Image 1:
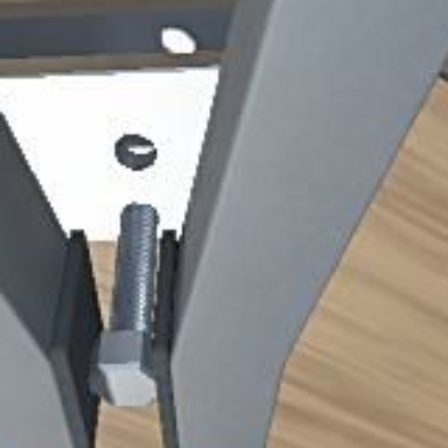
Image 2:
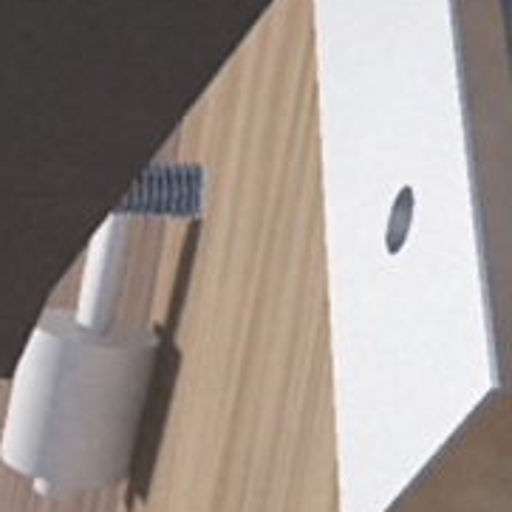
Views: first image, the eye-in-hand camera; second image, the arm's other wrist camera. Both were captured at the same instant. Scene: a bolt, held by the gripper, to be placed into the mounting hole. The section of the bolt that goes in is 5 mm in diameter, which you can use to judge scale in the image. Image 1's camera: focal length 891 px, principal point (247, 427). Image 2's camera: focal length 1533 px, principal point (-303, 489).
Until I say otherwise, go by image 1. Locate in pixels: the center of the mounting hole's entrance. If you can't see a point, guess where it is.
(135, 152)

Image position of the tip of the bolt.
(139, 215)

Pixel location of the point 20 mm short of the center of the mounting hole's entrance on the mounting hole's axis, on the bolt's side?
(116, 248)

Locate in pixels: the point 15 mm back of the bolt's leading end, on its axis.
(132, 309)

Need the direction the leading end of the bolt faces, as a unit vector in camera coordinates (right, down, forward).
[0.00, -0.85, 0.53]

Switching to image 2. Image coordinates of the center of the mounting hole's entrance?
(399, 220)

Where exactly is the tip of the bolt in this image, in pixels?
(198, 191)

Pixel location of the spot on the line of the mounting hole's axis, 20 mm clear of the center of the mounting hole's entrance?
(170, 189)

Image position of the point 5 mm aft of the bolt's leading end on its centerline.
(138, 188)

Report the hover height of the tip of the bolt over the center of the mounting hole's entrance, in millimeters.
18.8

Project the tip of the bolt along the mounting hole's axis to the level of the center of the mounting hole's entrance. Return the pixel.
(423, 221)

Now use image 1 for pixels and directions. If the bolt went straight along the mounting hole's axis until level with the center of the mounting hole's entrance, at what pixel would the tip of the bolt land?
(155, 125)

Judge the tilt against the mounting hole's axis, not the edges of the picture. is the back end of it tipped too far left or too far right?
right

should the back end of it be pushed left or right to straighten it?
left

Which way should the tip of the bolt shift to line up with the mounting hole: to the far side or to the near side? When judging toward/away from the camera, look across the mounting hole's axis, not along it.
Far side

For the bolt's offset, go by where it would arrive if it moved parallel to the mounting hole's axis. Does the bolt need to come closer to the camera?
No.

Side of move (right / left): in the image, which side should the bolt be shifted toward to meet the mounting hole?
Left

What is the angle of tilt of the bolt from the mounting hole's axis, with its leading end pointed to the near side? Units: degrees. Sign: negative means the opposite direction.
4

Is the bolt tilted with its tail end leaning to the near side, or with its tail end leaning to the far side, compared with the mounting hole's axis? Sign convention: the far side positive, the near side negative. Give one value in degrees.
4

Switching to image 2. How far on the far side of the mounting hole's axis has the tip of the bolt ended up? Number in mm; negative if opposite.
-5.6
